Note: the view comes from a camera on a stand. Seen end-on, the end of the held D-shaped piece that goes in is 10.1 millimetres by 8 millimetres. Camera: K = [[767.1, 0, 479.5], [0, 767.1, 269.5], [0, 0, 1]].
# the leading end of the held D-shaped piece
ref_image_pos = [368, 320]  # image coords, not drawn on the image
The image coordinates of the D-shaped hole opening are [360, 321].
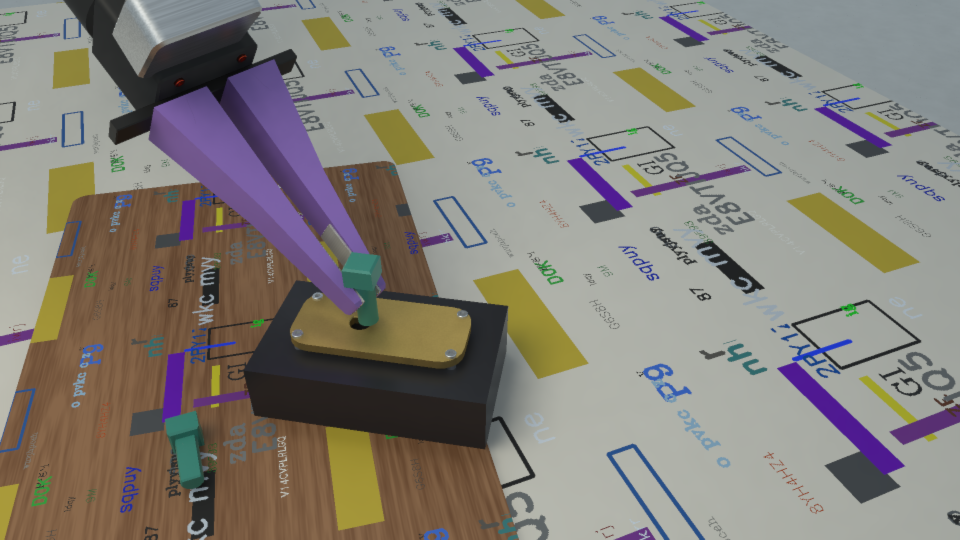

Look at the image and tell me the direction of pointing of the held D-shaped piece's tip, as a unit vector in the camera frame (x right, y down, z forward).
[0.01, 0.77, 0.64]
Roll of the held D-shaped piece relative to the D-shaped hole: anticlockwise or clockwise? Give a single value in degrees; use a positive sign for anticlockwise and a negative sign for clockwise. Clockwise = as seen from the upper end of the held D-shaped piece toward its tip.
-1
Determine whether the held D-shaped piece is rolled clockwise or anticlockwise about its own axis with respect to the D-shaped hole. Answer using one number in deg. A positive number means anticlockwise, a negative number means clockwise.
-1
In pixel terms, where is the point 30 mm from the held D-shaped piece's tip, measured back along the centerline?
[362, 273]
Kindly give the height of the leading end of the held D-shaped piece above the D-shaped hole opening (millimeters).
2 mm
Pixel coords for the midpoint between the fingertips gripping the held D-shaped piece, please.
[367, 301]
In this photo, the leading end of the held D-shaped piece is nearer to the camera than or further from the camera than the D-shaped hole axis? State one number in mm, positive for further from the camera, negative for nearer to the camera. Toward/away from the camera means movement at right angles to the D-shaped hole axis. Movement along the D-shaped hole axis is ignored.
-2
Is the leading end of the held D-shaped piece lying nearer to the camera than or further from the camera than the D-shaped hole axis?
Nearer
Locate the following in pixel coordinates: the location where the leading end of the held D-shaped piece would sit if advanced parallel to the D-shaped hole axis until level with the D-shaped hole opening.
[369, 323]
